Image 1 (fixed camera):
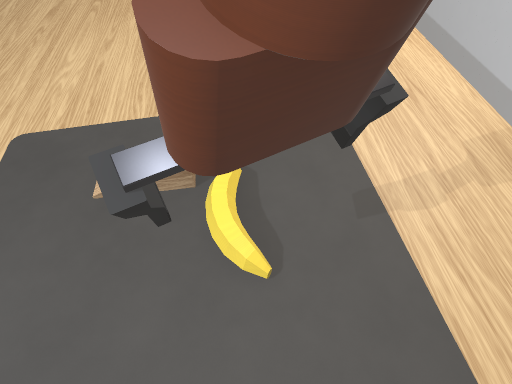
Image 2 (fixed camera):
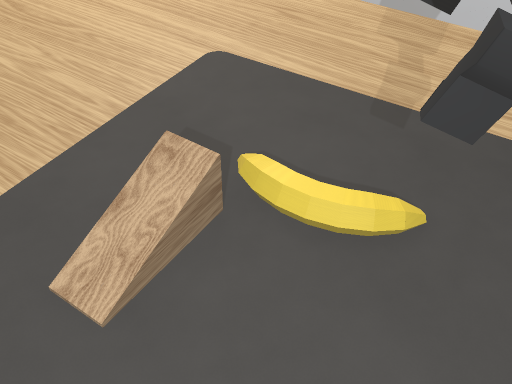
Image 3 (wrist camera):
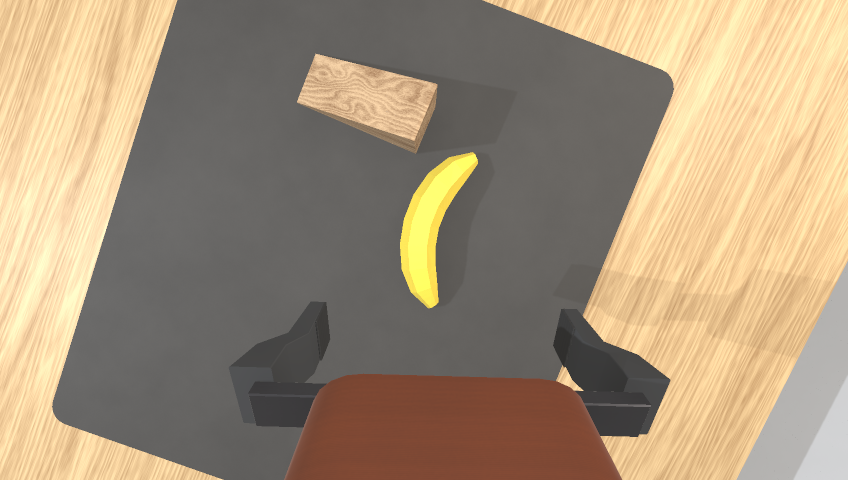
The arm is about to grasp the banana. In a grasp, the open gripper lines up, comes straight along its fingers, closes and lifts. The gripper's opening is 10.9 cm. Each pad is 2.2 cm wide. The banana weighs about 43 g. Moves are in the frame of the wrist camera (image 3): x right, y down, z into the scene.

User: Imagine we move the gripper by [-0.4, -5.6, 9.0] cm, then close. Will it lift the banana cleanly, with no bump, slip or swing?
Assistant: Yes.

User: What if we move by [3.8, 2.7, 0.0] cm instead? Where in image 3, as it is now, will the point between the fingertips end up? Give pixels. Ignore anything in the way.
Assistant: [521, 381]

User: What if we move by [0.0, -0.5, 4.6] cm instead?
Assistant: [438, 297]

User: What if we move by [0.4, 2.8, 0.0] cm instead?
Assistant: [450, 382]

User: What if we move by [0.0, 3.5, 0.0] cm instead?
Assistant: [442, 396]
